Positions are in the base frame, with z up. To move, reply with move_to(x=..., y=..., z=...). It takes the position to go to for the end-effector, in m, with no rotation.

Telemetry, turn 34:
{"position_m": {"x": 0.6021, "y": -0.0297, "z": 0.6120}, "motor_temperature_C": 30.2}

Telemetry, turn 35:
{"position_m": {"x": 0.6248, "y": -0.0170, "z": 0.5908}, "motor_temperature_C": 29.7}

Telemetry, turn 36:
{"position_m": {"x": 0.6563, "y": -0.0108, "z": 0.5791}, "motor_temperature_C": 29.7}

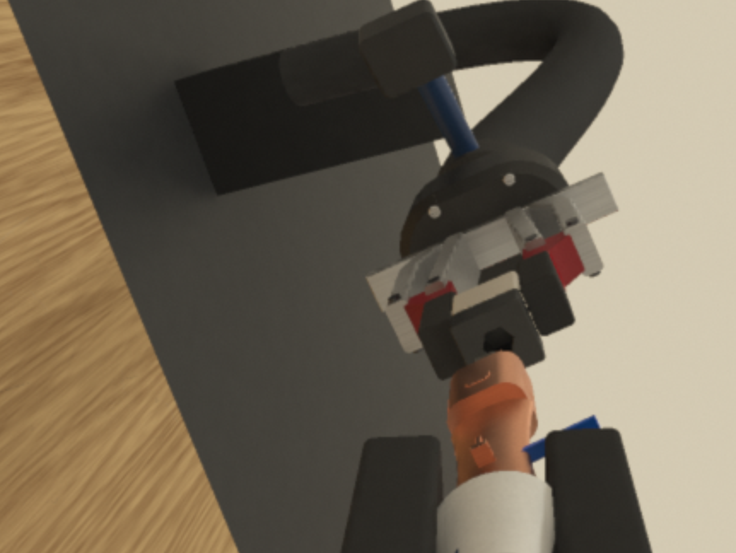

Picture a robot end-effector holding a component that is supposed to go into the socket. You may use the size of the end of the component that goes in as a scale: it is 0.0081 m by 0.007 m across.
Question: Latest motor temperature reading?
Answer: 29.7 C
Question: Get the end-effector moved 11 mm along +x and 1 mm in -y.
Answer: move_to(x=0.6673, y=-0.0118, z=0.5791)
